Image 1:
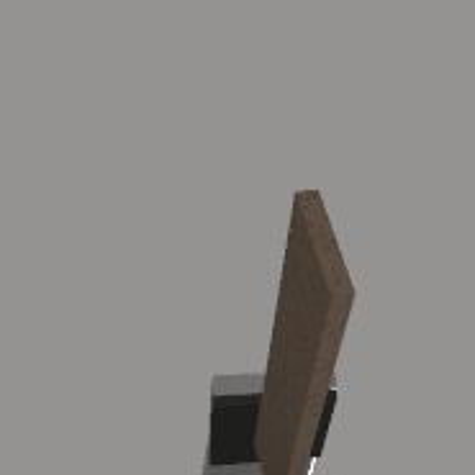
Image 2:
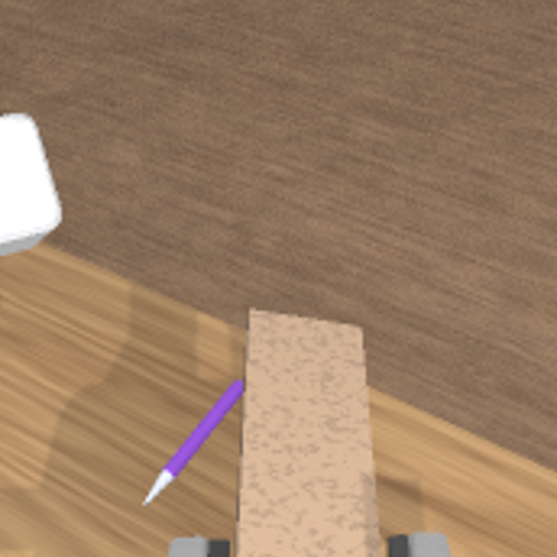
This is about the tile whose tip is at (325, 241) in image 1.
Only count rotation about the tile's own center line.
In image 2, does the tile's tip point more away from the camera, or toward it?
Away

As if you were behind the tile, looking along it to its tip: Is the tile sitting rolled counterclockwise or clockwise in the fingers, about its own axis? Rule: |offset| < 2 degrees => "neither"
Clockwise

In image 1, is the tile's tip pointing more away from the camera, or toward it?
Toward

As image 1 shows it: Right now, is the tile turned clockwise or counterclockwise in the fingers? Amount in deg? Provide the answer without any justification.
Counterclockwise, 11 degrees

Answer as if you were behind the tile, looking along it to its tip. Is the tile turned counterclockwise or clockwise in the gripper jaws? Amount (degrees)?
Clockwise, 11 degrees

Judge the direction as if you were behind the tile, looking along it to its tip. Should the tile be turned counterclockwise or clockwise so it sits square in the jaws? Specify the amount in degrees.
Counterclockwise, 11 degrees
